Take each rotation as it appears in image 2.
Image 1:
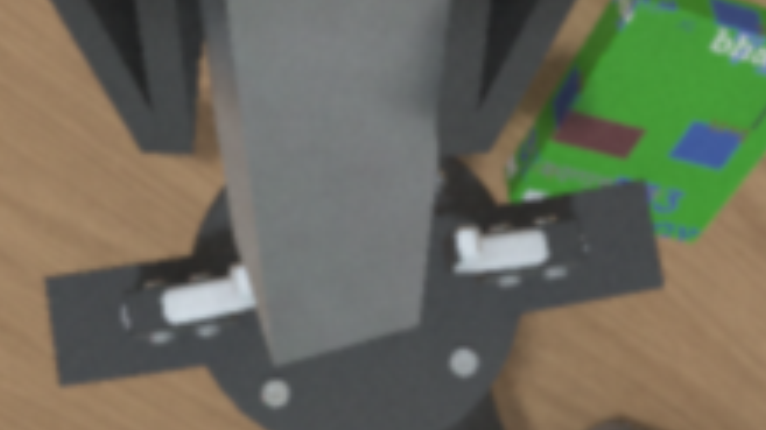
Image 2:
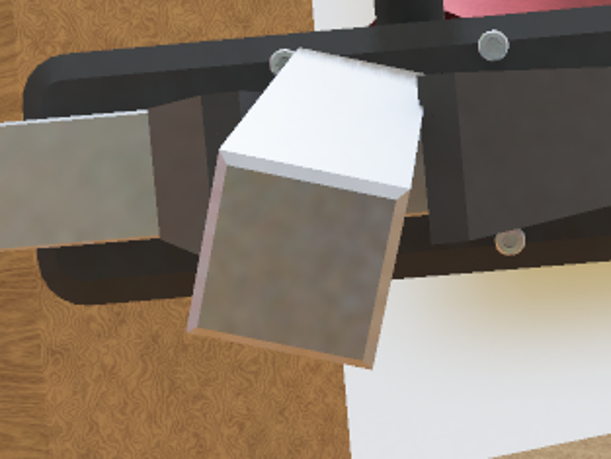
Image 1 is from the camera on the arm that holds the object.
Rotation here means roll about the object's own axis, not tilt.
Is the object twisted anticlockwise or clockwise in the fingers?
clockwise
